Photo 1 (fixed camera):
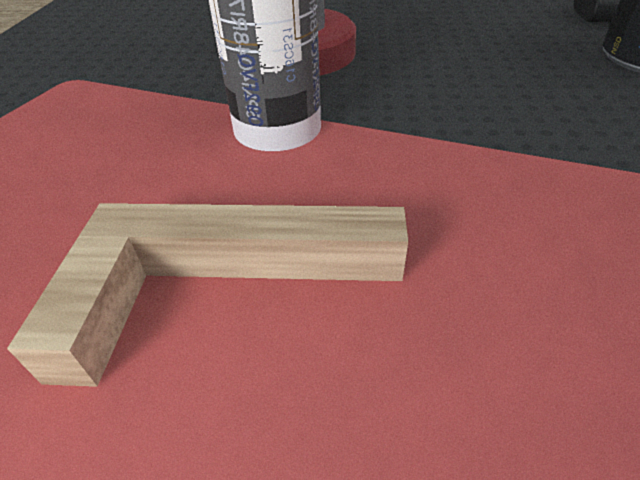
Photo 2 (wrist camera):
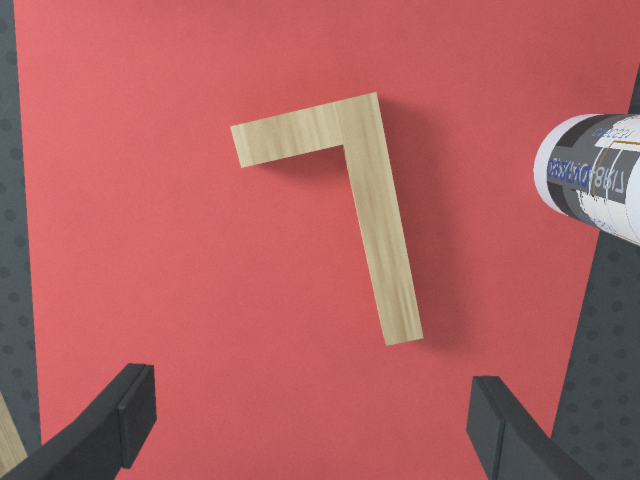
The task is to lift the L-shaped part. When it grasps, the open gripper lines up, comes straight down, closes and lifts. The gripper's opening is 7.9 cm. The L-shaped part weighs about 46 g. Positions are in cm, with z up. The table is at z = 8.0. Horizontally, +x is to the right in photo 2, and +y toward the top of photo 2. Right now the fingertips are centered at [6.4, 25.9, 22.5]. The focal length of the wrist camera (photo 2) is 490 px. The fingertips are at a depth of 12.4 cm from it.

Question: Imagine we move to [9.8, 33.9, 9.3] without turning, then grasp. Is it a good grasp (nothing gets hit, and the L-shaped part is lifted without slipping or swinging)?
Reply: No.

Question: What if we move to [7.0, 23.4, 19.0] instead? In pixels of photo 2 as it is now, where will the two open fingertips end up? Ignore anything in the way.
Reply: [216, 400] and [451, 408]

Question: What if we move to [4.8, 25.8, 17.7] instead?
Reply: [157, 317] and [384, 325]

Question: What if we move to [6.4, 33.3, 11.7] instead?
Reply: [224, 99] and [409, 106]

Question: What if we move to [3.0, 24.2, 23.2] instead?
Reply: [16, 466] and [333, 477]
